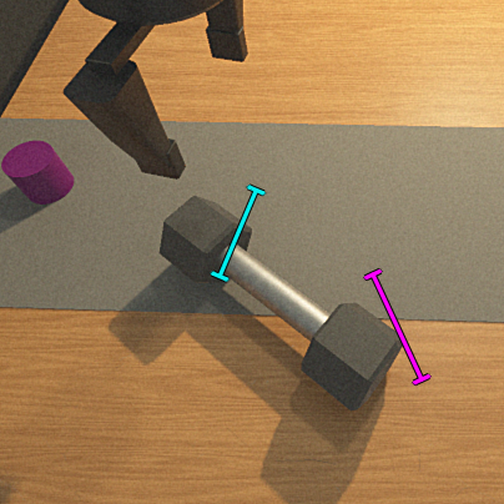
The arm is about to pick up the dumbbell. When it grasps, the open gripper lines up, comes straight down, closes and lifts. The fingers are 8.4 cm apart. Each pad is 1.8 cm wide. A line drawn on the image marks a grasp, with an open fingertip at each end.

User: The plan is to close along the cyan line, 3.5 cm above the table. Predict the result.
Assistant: It slips out of the fingers as they lift.
